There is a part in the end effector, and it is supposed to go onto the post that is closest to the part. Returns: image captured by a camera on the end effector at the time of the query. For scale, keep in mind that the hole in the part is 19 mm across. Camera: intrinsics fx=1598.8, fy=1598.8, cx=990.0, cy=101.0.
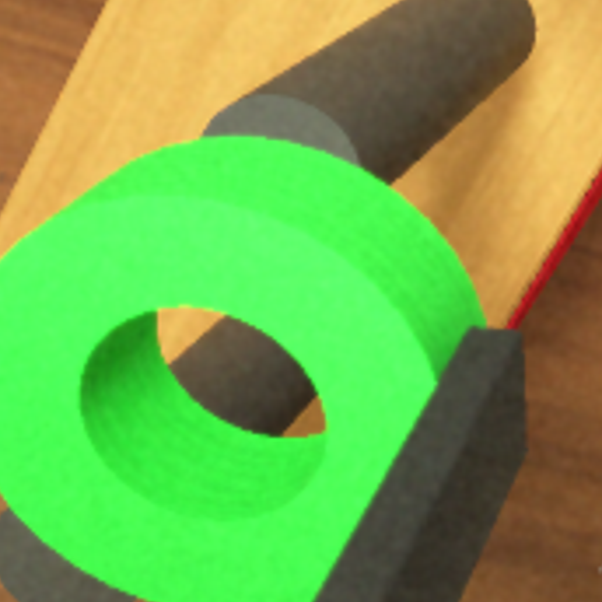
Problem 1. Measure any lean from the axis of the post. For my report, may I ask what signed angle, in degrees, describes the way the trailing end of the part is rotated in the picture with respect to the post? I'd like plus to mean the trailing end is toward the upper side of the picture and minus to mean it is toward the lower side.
-4°

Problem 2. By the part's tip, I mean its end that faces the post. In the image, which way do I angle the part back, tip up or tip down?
Tip down

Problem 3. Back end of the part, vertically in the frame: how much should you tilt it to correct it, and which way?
4°, up

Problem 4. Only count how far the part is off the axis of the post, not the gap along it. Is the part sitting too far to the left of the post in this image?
No

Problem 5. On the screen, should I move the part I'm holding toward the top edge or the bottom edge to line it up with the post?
top

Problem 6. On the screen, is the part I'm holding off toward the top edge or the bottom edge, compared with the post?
bottom

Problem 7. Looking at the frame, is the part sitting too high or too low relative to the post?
Too low
